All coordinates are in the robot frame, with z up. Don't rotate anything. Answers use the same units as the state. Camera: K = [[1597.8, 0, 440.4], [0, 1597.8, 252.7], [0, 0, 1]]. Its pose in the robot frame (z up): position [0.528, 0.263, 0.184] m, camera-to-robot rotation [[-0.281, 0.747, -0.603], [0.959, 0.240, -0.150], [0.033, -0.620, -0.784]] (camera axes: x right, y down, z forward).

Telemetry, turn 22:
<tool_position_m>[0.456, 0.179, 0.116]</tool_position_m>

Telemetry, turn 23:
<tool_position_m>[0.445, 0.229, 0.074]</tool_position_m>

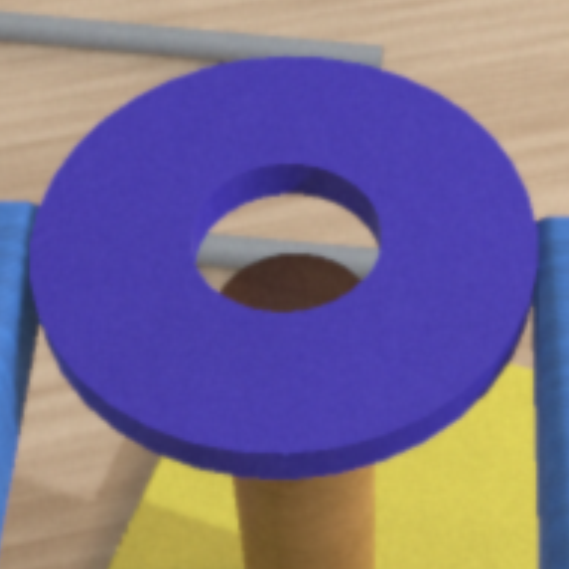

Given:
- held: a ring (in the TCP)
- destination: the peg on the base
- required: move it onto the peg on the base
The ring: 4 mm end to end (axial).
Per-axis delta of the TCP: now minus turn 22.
[-0.011, 0.050, -0.042]

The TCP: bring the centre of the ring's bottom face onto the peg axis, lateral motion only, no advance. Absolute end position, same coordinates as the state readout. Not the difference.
[0.445, 0.229, 0.074]
